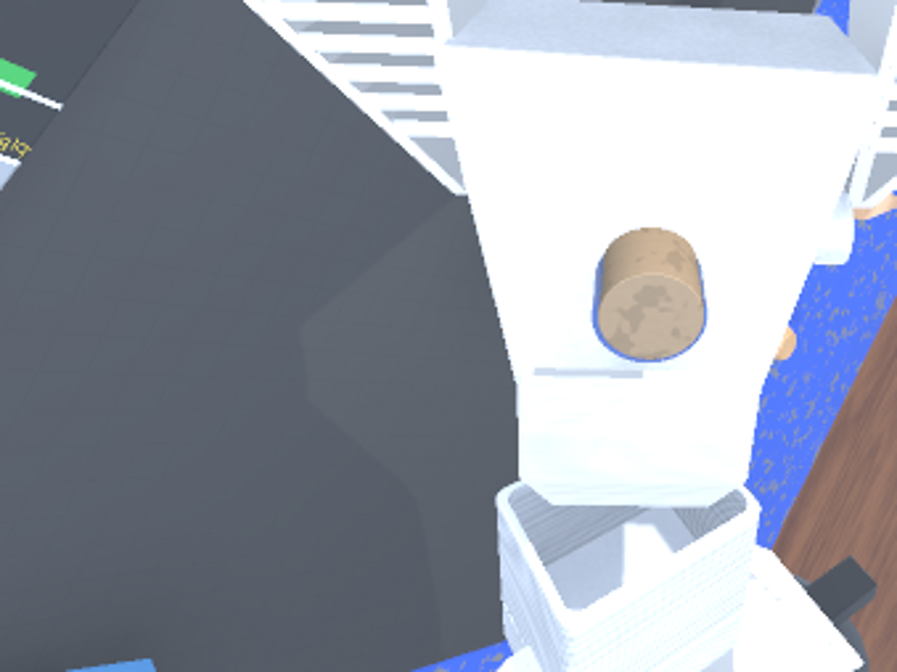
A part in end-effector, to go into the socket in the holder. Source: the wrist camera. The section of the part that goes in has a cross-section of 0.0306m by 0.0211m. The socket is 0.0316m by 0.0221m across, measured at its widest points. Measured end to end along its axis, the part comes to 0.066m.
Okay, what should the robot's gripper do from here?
Turn the part 32.0° anticlockwise, as seen from its tail end. Then push it straight in.
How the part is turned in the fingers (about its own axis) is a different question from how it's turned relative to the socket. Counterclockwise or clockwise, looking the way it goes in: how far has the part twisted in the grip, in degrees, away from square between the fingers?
counterclockwise, 3.0 degrees
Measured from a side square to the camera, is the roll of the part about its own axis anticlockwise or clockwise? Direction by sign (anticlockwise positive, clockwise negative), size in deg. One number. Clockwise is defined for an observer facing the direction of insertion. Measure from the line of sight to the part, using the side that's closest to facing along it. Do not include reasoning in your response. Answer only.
2.9
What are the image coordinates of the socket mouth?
(629, 500)
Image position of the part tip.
(631, 459)
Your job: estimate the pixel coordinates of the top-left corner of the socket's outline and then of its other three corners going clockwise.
(504, 494), (672, 412), (753, 506), (570, 617)
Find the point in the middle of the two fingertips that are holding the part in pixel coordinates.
(664, 190)
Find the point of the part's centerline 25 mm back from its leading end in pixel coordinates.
(640, 324)
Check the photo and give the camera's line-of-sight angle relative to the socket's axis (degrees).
38.3
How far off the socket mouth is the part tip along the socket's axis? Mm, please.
8.9 mm
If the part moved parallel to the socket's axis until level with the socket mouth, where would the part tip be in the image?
(629, 500)
